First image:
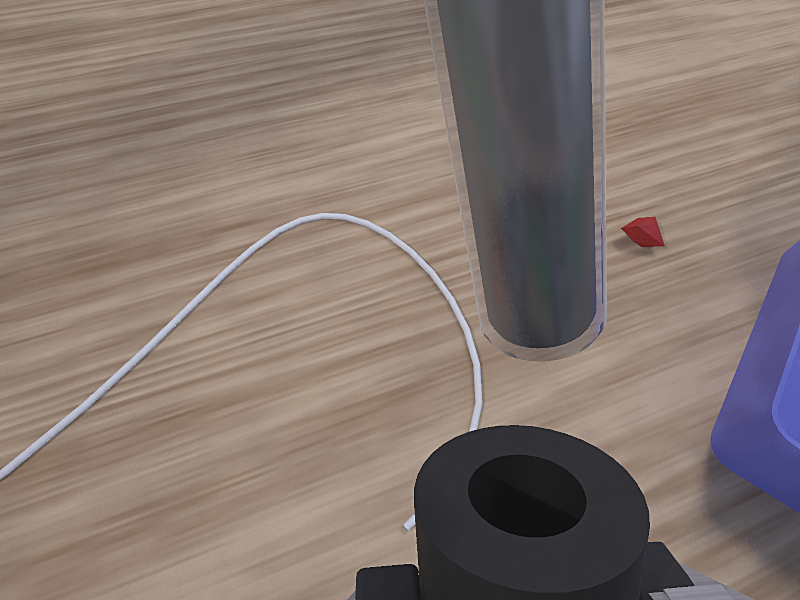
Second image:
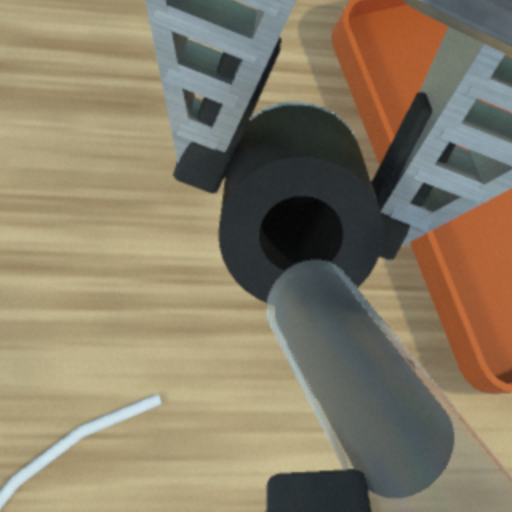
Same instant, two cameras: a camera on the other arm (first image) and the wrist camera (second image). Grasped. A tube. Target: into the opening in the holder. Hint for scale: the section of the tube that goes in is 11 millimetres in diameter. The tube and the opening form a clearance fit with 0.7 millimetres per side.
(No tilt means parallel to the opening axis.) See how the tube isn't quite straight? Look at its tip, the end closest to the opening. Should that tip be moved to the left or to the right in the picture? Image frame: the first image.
Left

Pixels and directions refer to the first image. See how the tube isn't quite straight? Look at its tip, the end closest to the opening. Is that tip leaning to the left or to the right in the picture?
Right

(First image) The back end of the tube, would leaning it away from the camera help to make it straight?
Yes

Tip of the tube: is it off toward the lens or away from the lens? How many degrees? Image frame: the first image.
Away from the lens, 13.1°

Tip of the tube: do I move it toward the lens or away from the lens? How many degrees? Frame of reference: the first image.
Toward the lens, 13.1°

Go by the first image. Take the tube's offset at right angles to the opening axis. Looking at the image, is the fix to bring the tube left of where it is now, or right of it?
The fix is to bring it left.

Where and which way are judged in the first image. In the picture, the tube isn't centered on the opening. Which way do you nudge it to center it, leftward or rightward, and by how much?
Leftward, 1.0 mm

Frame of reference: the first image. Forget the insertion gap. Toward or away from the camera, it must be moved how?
Away from the camera
